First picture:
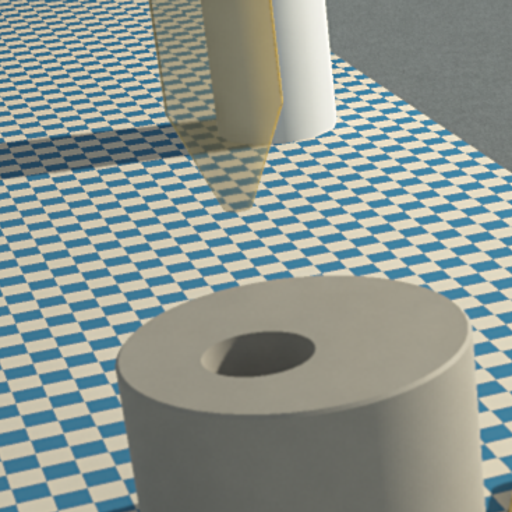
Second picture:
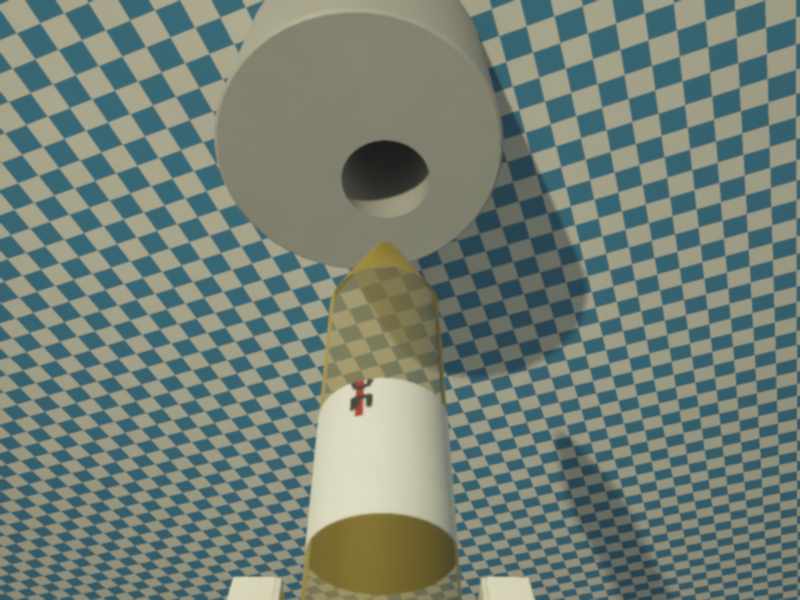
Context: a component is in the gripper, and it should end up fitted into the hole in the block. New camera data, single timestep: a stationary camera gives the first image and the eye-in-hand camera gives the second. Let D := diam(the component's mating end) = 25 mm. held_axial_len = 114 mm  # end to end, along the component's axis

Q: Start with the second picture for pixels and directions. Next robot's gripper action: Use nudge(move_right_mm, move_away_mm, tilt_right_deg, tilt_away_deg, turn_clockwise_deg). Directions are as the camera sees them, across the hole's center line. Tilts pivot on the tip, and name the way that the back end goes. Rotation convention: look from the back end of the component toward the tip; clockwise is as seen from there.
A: nudge(0.0, -0.3, 0, 0, 0)
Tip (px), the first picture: (237, 207)
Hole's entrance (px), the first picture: (258, 353)
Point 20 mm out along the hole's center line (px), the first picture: (247, 270)
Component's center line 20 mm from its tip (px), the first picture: (226, 118)
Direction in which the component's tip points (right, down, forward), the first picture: [0.06, 0.90, 0.43]
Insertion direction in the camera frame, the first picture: [0.06, 0.90, 0.43]
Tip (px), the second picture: (384, 251)
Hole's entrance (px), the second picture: (385, 180)
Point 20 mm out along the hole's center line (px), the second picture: (385, 218)
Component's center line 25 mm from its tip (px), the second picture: (384, 316)
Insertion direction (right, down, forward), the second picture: [-0.01, -0.64, 0.77]
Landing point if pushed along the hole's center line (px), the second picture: (385, 181)
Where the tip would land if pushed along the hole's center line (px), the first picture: (257, 353)

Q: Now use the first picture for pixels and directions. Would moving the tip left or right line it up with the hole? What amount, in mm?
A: Right, 0.3 mm
